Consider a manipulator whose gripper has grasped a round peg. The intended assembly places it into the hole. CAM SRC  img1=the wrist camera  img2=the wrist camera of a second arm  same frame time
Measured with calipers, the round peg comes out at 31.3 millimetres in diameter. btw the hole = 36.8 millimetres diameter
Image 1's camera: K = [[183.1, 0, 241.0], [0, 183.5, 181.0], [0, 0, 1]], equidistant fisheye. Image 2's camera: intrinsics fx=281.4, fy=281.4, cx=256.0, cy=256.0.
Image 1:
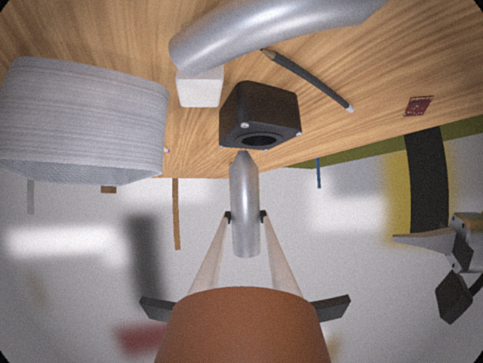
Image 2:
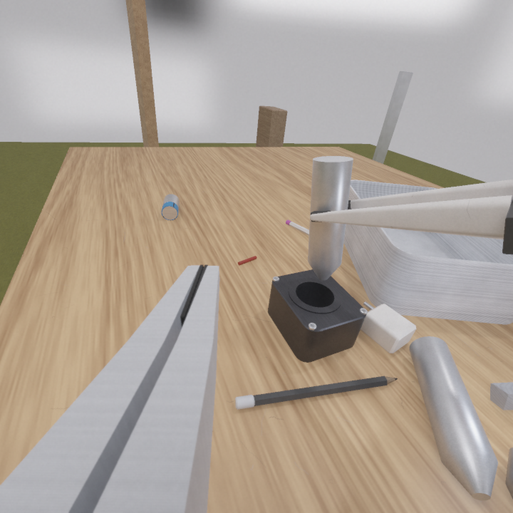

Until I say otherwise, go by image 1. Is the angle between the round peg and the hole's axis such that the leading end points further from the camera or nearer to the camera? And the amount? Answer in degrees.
nearer, 9 degrees
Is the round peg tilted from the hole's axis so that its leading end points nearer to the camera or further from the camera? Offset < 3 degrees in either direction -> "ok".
nearer
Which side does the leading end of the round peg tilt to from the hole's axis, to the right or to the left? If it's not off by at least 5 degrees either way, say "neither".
neither
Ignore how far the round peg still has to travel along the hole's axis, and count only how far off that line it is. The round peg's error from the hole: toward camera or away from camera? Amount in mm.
Away from camera, 3 mm.
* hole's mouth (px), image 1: x=259, y=141
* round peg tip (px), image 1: x=242, y=150
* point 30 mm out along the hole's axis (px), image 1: x=260, y=170
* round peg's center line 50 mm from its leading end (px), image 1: x=244, y=198
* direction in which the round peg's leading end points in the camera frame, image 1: [-0.04, -1.00, -0.08]
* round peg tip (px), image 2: x=323, y=277
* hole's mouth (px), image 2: x=314, y=293
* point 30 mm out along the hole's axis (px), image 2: x=321, y=268
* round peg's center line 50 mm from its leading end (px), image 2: x=326, y=230
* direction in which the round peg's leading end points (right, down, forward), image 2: [0.04, 0.89, 0.46]
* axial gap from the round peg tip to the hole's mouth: 9 mm
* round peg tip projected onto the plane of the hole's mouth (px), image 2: x=321, y=284
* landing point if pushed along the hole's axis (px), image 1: x=242, y=142
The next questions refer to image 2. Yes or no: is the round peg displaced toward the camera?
No
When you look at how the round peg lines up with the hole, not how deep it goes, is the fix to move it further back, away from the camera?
No
